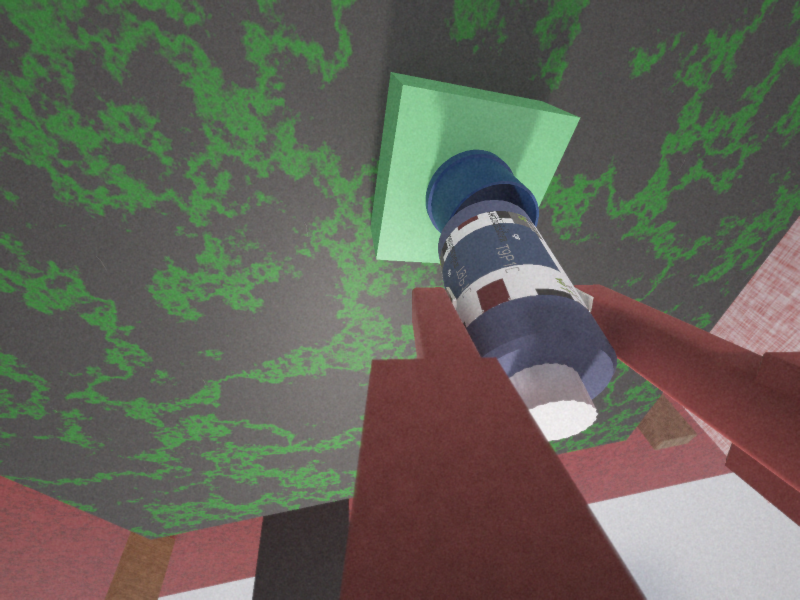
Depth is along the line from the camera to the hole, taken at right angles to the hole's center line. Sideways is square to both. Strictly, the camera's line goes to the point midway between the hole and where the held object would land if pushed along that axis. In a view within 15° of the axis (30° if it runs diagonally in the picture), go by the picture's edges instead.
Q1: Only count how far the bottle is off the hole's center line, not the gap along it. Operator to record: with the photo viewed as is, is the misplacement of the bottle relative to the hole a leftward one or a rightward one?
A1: Leftward
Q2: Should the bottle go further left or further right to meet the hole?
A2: right
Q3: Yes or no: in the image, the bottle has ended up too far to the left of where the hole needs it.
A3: Yes
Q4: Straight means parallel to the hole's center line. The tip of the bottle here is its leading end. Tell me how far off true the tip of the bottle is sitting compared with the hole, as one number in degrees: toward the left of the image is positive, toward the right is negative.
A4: -7°
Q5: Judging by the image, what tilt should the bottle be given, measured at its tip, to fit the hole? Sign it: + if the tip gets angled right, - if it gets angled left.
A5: -7°
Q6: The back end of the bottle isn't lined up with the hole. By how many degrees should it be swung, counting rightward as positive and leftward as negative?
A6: +7°
